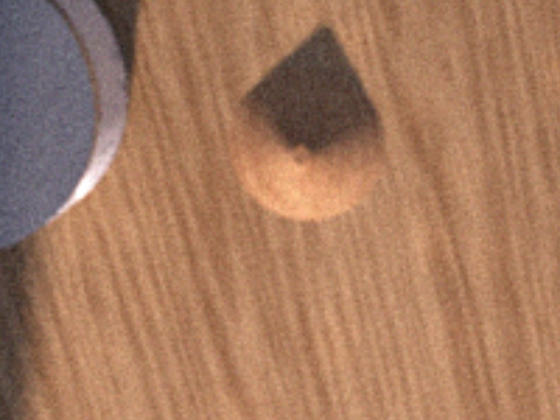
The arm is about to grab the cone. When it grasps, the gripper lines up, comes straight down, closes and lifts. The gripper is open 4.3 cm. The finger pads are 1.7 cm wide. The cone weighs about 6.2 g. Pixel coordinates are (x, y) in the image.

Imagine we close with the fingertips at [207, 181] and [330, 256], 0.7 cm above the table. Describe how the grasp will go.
The fingers miss it, and close on air.
